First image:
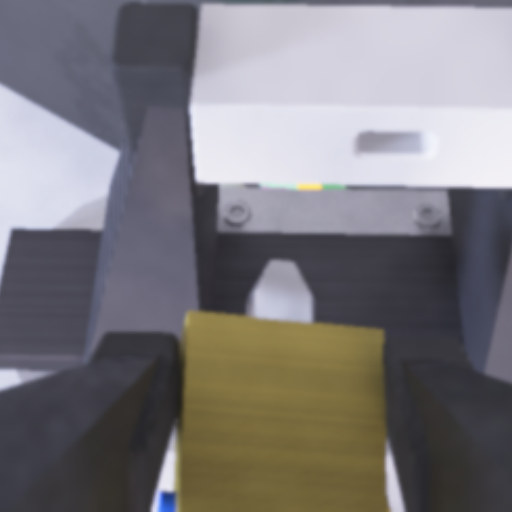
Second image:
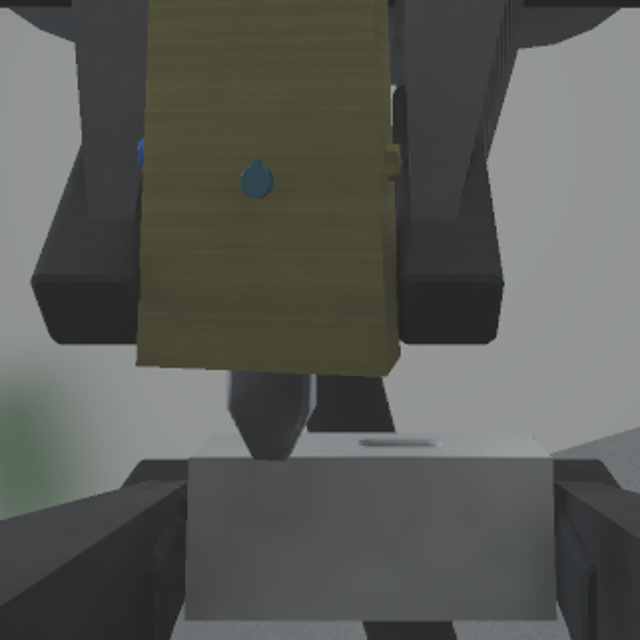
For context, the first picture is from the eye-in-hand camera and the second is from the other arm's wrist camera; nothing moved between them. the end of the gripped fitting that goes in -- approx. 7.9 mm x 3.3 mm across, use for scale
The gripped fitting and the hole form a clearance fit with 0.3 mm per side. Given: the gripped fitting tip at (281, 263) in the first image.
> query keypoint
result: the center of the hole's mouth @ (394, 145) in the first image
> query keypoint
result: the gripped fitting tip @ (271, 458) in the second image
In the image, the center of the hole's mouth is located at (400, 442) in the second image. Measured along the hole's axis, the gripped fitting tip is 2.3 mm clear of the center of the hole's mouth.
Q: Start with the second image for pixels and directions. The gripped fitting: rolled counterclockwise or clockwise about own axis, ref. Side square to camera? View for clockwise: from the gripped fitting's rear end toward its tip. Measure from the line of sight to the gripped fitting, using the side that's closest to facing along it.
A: clockwise
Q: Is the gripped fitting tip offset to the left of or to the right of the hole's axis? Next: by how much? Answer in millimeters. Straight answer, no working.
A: left, 12.8 mm
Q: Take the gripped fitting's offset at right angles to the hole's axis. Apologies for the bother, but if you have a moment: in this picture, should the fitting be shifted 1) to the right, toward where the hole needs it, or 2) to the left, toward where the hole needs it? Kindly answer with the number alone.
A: 1
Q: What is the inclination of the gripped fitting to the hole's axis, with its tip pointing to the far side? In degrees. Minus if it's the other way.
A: +7
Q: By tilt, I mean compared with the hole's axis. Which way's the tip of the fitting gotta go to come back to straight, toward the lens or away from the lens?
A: Toward
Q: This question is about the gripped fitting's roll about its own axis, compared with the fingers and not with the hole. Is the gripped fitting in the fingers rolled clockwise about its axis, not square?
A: yes
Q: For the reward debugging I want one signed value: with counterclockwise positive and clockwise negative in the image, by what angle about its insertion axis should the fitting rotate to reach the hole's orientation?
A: 11°
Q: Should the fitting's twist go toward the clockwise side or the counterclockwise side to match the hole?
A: counterclockwise
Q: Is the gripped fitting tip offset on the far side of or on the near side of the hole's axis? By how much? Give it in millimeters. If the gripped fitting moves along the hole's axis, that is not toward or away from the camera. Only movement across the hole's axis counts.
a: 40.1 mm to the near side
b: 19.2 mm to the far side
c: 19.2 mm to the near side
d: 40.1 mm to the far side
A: c
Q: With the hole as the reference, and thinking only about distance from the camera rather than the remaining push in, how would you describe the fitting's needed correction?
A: Further from the camera
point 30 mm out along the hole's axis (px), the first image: (422, 419)
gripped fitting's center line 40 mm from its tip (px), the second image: (270, 12)
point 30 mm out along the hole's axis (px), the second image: (399, 172)
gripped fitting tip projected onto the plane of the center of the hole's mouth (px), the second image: (270, 484)
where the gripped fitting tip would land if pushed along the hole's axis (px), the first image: (281, 247)
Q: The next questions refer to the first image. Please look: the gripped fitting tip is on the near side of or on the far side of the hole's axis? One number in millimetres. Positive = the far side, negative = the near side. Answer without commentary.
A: +18.7
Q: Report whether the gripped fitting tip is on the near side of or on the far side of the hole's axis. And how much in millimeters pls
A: far side, 18.7 mm
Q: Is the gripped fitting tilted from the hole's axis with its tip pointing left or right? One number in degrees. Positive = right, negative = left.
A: +1
